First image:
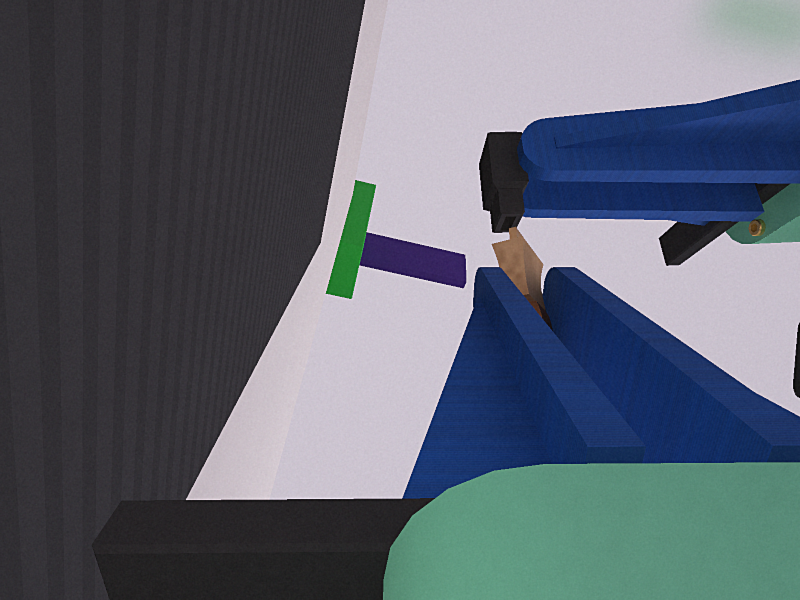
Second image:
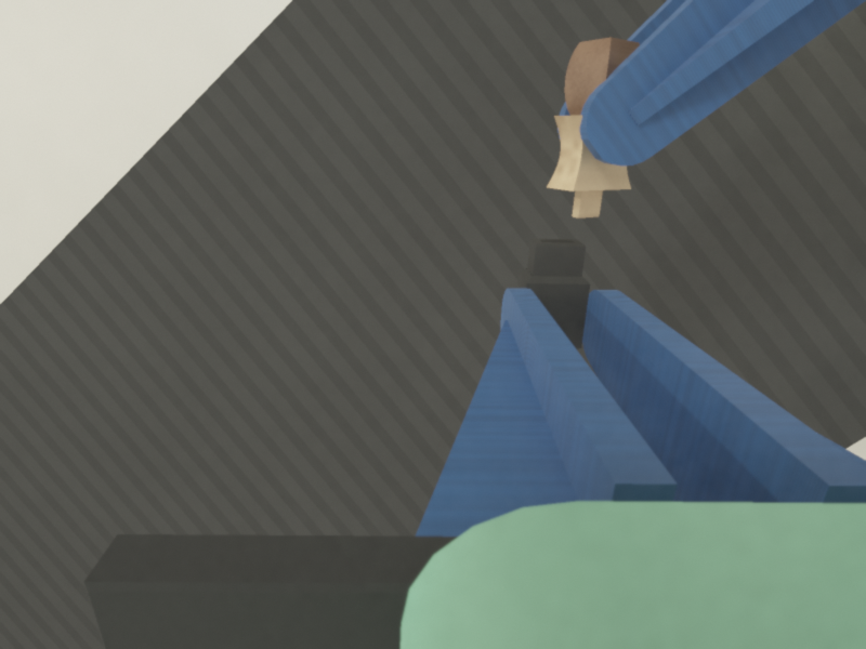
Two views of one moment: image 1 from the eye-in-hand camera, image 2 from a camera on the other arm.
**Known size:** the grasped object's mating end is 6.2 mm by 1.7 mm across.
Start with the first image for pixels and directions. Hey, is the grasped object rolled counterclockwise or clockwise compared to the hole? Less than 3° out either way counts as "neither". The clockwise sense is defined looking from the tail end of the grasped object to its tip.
Counterclockwise

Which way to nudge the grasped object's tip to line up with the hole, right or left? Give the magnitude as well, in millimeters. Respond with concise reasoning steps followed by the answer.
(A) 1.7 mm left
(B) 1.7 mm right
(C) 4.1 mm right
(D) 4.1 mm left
Tip at (516, 232), hole at (507, 223)
Gap along the axis ≈ 5.4 mm
Pushed straight in, it lands at (513, 213)
Its miss has a component of 7.2 px right
Scale that way ≈ 4.14 px/mm
Offset = 7.2 / 4.14 = 1.7 mm
Final answer: A

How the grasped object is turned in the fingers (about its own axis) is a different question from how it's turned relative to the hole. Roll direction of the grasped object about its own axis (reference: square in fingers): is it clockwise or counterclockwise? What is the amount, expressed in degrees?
Counterclockwise, 31°

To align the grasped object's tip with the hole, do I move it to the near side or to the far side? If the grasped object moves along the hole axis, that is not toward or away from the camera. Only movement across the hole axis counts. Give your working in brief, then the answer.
The first image: tip at (516, 232), hole at (507, 223)
The second image: tip at (585, 216), hole at (557, 241)
Let g be the gap along the axis, d the offset away from the first image's camera, and s the offset to the right in the first image
s ≈ 1.7 mm
In the first image it looks 2.4 mm out along the axis: 0.88 g + 0.47 d = 2.4
In the second image it looks 5.1 mm across the axis (right is positive): -0.86 d + 0.52 s = 5.1
Solving: g = 5.3 mm, d = -4.9 mm
Final answer: Far side
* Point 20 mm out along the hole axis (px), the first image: (516, 297)
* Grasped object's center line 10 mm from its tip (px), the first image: (520, 270)
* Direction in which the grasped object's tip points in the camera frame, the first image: [-0.01, -0.94, 0.35]
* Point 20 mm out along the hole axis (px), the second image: (568, 142)
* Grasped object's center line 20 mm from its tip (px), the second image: (599, 114)
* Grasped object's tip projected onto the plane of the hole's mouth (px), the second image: (582, 242)
